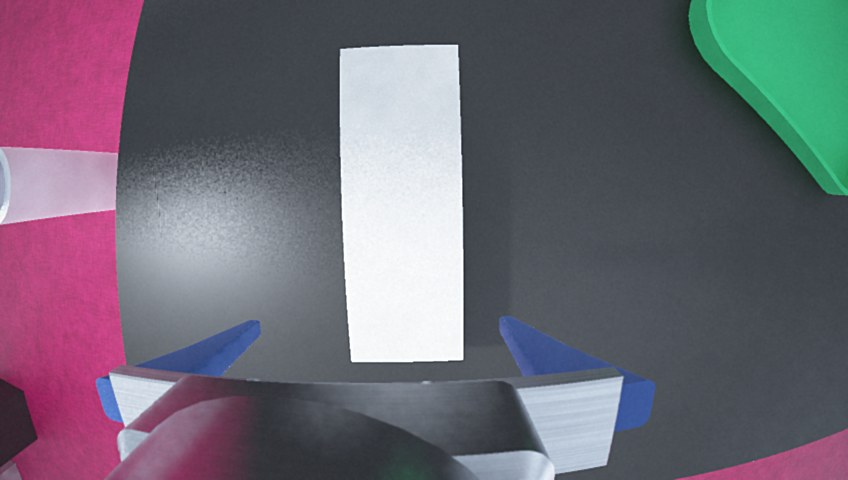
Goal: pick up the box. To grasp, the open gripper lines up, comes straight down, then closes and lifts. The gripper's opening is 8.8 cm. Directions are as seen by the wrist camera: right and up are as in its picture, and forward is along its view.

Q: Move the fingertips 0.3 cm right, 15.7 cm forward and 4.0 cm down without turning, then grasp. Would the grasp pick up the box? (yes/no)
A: yes

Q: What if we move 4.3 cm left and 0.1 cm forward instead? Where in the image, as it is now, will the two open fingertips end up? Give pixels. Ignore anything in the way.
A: (168, 319) and (378, 324)

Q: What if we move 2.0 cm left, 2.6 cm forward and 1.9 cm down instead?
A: (243, 353) and (439, 355)

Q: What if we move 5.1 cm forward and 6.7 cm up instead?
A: (300, 170) and (479, 164)

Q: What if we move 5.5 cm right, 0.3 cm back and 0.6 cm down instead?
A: (407, 352) and (638, 335)
